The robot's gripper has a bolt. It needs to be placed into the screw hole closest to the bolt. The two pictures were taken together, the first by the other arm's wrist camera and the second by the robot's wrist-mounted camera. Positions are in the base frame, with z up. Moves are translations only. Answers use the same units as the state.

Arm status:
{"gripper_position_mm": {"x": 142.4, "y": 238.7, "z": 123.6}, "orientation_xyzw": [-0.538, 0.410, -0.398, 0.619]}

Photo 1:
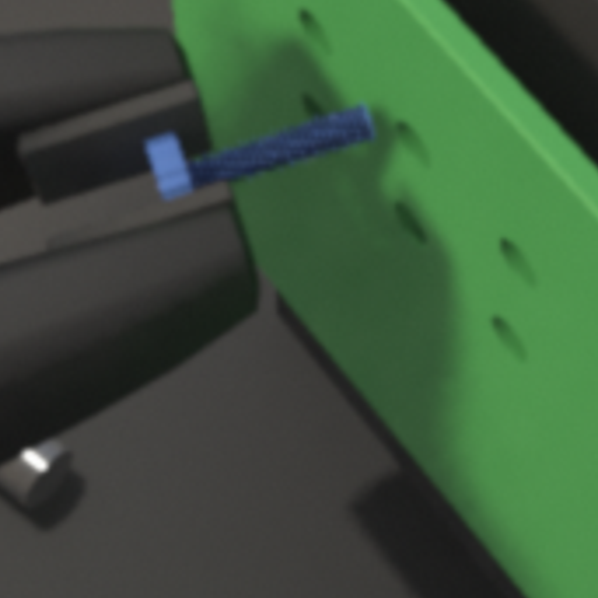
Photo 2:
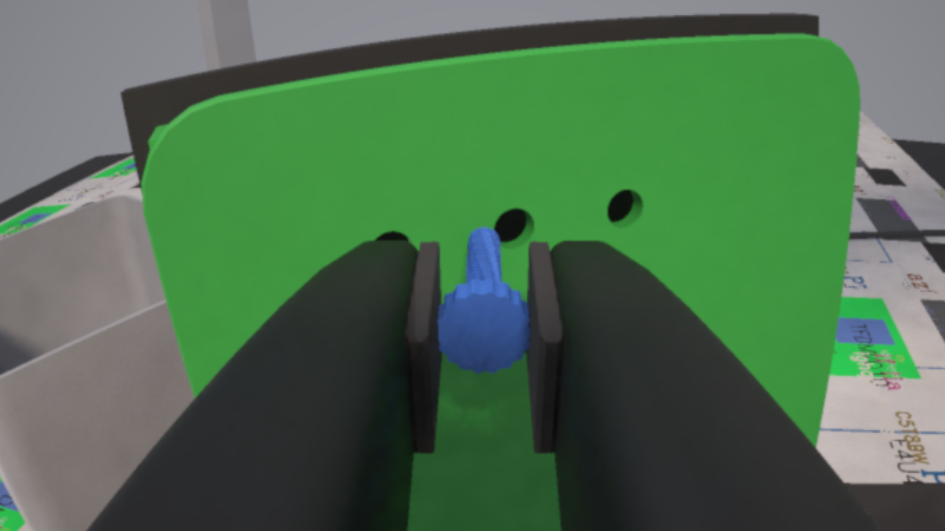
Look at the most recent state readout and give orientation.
[-0.538, 0.410, -0.398, 0.619]
